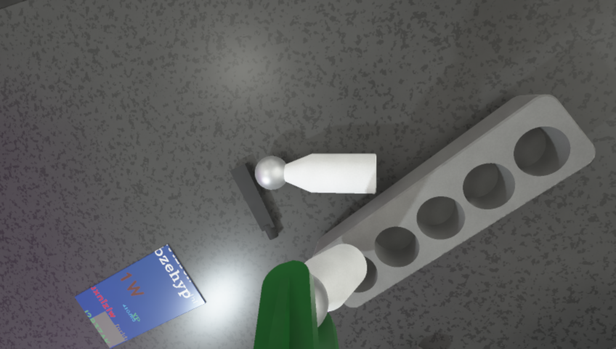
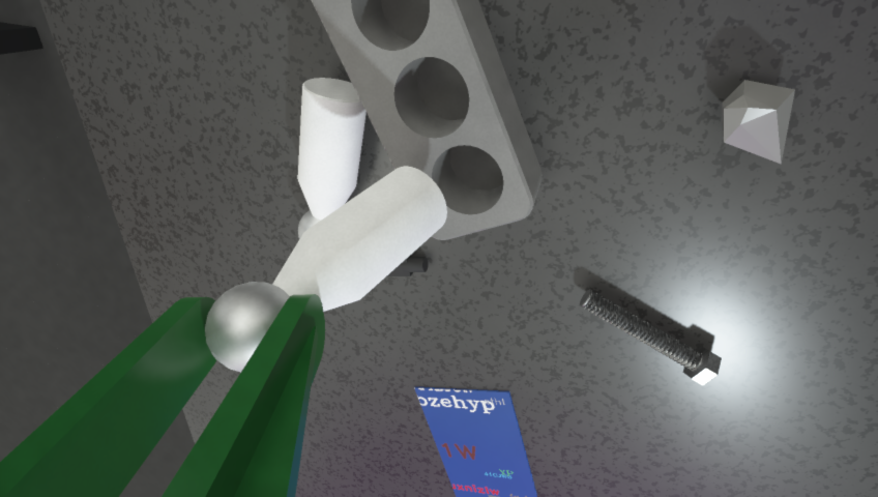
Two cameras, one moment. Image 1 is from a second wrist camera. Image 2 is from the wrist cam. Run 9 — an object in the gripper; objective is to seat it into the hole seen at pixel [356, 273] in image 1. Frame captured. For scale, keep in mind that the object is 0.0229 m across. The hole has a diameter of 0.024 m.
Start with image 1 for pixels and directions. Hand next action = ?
Swing the object's back end 13° to the right and 15° further from the camera, pivoting on its leading end. Shift the object 6.1 mm to the right and 11.0 mm further from the camera. Then slide it straight in.
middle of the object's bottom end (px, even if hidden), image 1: (345, 265)
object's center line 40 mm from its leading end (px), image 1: (320, 285)
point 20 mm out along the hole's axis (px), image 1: (355, 293)
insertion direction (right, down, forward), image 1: [0.19, -0.21, 0.96]
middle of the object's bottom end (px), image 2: (417, 199)
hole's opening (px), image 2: (466, 181)
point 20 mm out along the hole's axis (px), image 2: (449, 207)
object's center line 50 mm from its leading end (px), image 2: (294, 295)
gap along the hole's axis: 12.5 mm
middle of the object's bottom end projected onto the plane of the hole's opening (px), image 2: (430, 183)
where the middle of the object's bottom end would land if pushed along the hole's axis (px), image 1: (346, 254)
